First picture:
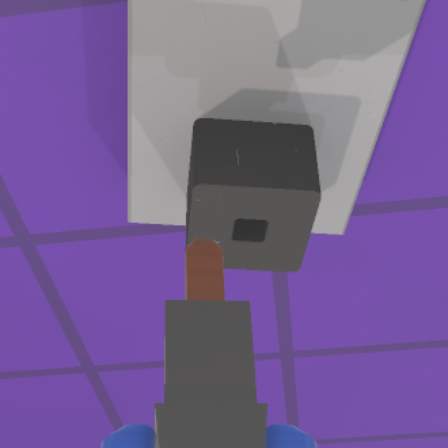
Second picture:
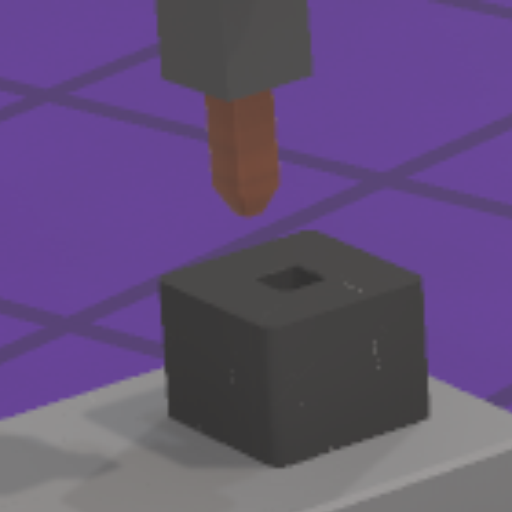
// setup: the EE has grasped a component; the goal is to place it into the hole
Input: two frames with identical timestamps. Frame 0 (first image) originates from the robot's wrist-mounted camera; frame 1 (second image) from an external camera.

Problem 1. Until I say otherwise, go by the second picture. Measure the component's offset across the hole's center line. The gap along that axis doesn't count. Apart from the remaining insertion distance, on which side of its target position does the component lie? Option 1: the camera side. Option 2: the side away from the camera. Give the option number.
1
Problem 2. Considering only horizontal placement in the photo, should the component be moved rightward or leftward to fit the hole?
It should be moved rightward.
